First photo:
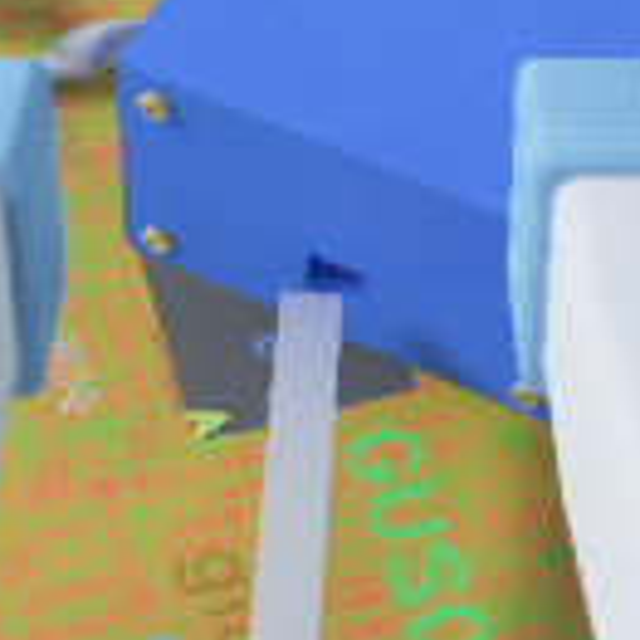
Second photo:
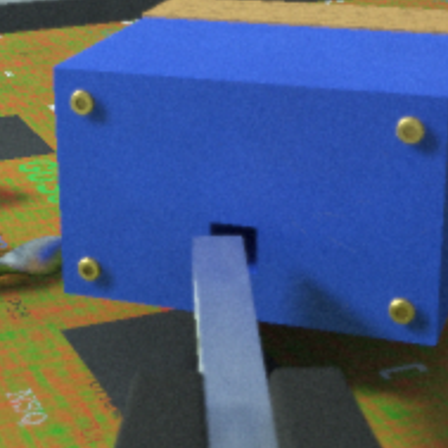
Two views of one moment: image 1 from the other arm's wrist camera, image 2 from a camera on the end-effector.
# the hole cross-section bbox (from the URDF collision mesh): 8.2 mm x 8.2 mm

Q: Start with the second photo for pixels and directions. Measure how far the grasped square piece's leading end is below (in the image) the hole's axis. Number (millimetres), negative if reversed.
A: -0.1
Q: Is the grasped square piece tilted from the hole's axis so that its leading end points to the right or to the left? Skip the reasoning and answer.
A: left
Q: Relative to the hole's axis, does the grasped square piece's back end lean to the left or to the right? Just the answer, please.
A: right
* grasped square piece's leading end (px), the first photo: (310, 309)
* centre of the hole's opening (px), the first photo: (334, 281)
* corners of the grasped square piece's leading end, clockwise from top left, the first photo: (281, 291), (342, 296), (339, 328), (279, 323)
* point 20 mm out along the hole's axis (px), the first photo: (268, 400)
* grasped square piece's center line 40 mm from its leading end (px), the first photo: (287, 594)
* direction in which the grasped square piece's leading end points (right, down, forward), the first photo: [0.06, -0.81, 0.59]
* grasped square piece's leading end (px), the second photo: (217, 258)
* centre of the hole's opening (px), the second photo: (233, 248)
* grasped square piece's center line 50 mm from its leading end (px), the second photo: (235, 415)
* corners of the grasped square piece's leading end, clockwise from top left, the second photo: (192, 236), (242, 235), (242, 280), (193, 281)
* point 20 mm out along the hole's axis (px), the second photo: (193, 295)
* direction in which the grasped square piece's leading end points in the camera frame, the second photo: [0.00, -0.35, 0.94]
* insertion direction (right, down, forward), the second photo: [0.36, -0.32, 0.87]
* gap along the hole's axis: 5.4 mm
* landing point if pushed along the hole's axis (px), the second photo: (228, 246)
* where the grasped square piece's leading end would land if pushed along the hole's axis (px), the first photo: (327, 278)
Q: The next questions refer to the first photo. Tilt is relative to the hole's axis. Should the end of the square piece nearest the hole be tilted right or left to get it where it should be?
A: right
